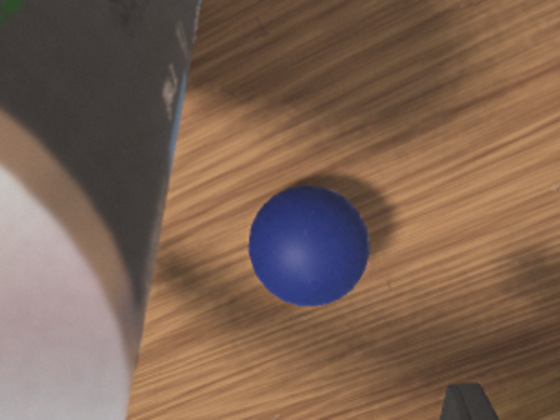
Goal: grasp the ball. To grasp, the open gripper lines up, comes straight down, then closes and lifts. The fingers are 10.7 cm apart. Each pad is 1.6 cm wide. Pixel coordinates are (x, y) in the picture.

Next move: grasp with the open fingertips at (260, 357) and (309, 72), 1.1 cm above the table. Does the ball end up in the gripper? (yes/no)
yes
